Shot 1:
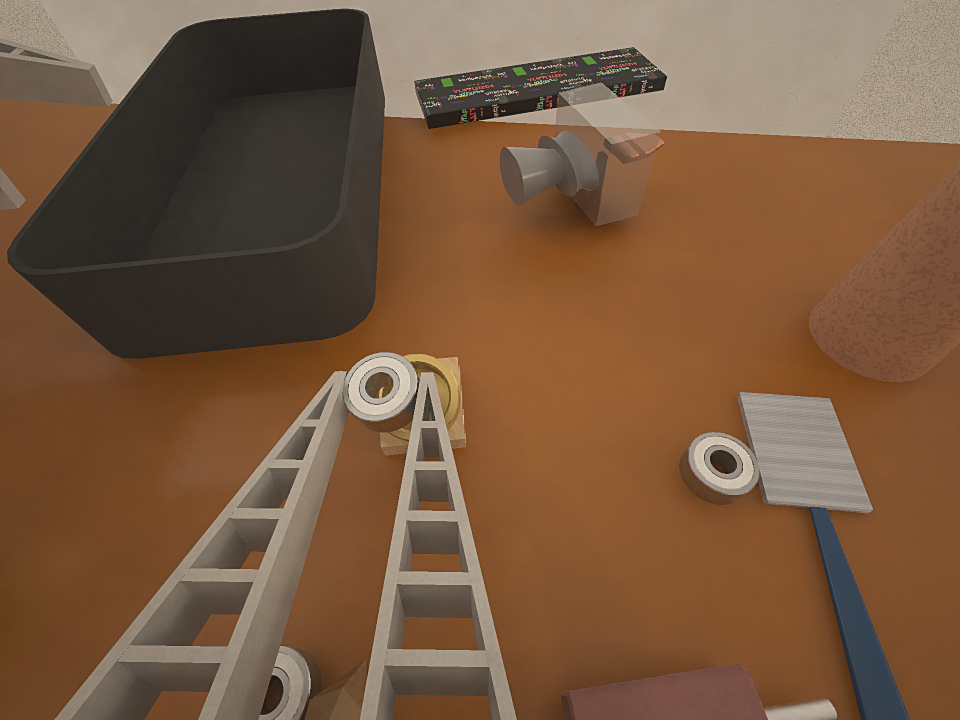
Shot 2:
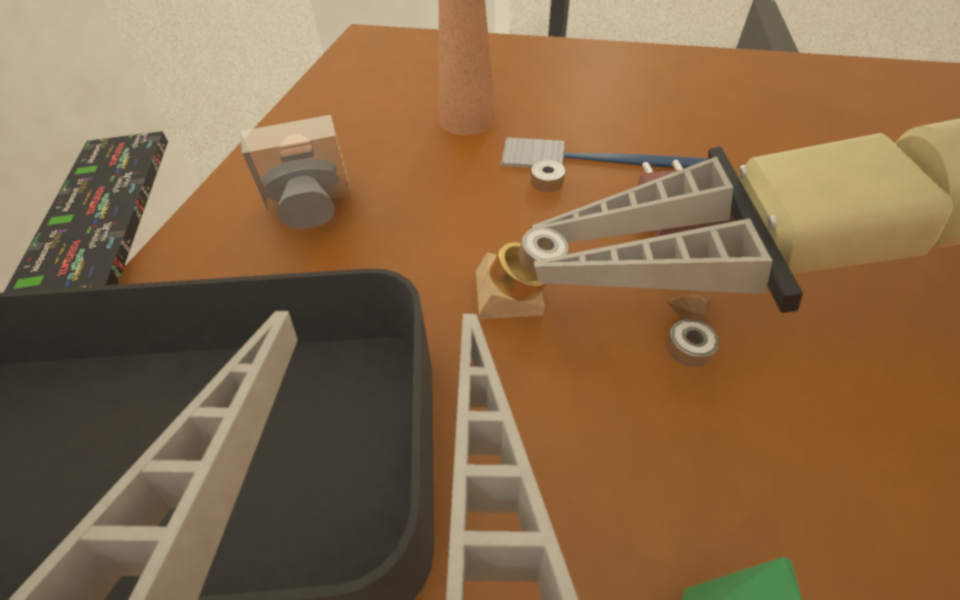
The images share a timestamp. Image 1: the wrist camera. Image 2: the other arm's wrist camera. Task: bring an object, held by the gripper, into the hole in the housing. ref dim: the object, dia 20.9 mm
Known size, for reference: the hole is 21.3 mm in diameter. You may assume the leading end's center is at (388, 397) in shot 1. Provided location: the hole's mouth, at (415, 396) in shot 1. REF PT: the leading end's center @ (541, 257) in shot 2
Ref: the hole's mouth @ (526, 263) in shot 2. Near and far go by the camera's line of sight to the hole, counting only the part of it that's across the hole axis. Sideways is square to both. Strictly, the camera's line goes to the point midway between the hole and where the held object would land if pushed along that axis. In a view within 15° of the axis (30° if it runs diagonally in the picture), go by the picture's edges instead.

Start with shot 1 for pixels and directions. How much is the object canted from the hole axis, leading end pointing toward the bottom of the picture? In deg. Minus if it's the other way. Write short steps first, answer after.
Leading end at (388, 397)
10 mm back along its center line: (378, 383)
If it were straight, that would be at (381, 392)
The difference has a component of 9.6 px toward the top of the picture
At about 3.69 px/mm, that's 9.6 / 3.69 = 2.6 mm
Its rear end leans asin(2.6 / 10) = 15° that way, so its leading end points toward the bottom of the picture
Answer: 15
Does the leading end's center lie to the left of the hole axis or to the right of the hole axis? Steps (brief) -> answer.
Leading end at (388, 397), hole at (415, 396)
Gap along the axis ≈ 11.0 mm
Pushed straight in, it lands at (395, 402)
Its miss has a component of 19.5 px to the left
Scale that way ≈ 3.19 px/mm
Offset = 19.5 / 3.19 = 6.1 mm
Answer: Left
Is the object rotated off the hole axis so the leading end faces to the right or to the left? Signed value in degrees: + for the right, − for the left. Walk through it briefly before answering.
Leading end at (388, 397)
10 mm back along its center line: (378, 383)
If it were straight, that would be at (381, 392)
The difference has a component of 3.7 px to the left
At about 3.72 px/mm, that's 3.7 / 3.72 = 1.0 mm
Its rear end leans asin(1.0 / 10) = 6° that way, so its leading end points to the right
Answer: 6
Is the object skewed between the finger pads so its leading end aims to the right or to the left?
Right
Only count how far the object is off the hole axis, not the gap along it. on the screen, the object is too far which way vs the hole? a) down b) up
a
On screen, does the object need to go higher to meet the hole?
Yes
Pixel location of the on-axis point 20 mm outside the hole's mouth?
(404, 386)
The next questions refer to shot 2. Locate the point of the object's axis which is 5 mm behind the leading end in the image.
(543, 249)
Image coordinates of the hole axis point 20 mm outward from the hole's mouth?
(546, 233)
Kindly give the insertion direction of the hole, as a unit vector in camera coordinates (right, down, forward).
[-0.39, 0.62, 0.68]
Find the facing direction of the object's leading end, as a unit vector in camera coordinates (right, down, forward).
[-0.13, 0.59, 0.79]
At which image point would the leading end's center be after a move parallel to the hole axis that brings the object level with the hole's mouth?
(530, 273)
